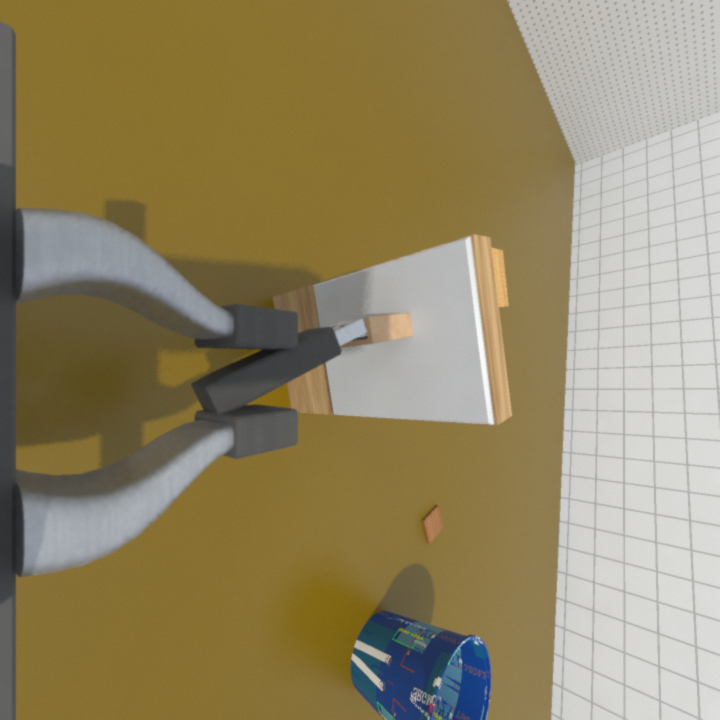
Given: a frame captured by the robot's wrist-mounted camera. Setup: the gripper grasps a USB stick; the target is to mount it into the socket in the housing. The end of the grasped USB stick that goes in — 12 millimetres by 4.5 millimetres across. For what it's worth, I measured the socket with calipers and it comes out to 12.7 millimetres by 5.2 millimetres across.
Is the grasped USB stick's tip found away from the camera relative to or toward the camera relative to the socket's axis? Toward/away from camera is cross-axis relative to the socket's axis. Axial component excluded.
toward
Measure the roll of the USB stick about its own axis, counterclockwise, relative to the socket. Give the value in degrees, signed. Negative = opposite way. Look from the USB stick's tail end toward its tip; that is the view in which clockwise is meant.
-1
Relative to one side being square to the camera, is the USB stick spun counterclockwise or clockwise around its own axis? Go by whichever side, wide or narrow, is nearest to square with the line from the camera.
clockwise
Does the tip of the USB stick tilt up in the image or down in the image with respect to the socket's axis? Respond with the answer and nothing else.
up
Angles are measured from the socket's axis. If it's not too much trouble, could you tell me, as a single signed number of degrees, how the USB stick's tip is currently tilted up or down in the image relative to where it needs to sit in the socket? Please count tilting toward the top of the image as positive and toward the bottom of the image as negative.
+15°
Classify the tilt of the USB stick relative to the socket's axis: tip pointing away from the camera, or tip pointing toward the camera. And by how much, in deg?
10° toward
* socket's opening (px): [353, 333]
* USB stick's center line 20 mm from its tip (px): [302, 351]
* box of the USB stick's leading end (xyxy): [340, 318, 367, 333]
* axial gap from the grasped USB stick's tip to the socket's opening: 4.4 mm
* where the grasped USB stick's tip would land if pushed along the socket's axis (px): [363, 325]
